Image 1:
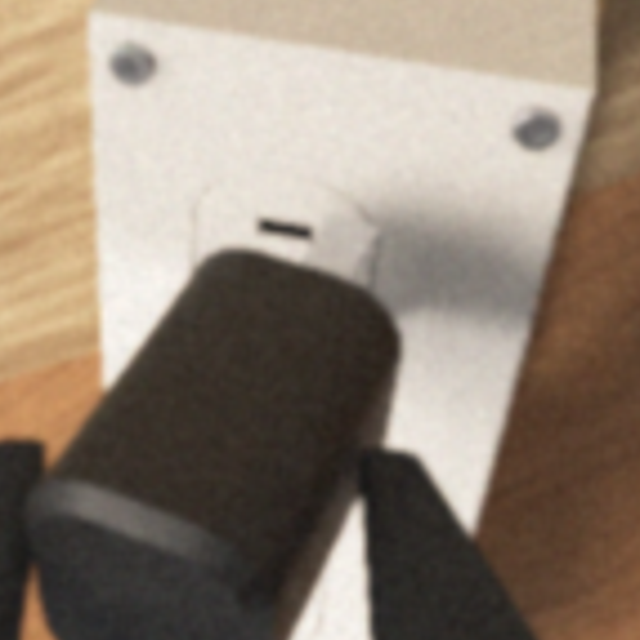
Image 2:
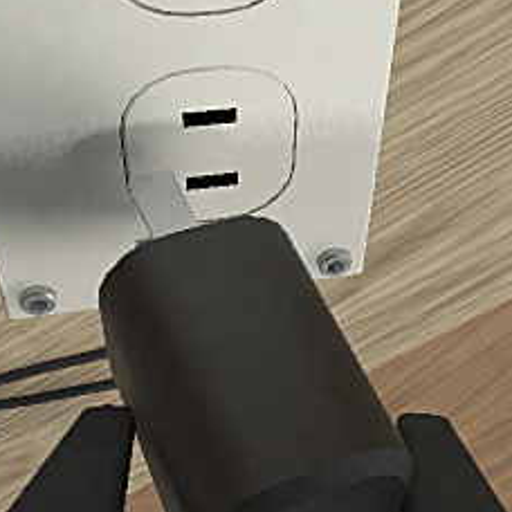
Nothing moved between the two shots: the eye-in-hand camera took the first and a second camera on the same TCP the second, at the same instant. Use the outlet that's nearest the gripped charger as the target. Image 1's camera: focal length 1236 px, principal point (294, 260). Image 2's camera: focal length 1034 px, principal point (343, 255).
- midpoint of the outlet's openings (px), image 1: (281, 265)
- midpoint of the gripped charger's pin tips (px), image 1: (350, 261)
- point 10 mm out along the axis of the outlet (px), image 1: (267, 315)
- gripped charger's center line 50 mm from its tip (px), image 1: (171, 564)
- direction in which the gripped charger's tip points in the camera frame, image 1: [0.38, -0.60, 0.70]
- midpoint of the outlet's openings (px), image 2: (211, 150)
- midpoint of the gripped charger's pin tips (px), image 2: (152, 207)
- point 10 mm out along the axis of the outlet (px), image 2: (221, 201)
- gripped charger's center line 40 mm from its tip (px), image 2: (256, 431)
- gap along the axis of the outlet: 4 mm
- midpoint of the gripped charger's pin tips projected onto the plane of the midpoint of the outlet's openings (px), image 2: (149, 187)
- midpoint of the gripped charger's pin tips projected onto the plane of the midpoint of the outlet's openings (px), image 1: (354, 241)
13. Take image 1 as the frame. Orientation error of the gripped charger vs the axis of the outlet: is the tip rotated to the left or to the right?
right
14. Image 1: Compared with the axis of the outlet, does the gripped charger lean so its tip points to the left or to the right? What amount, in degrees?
right, 12.0°
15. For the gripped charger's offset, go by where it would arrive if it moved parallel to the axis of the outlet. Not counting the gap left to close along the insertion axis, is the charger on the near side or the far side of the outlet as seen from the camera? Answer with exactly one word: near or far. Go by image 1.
near
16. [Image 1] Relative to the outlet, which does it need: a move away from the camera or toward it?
away
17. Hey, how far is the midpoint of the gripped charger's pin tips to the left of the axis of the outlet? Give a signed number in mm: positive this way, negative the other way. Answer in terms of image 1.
-8
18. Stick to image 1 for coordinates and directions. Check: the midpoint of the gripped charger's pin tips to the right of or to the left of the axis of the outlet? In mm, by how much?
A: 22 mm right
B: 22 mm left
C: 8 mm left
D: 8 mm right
D
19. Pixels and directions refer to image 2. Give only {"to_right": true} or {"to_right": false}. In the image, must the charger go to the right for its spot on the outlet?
{"to_right": true}
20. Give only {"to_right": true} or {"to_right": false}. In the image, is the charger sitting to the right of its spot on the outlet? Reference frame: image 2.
{"to_right": false}
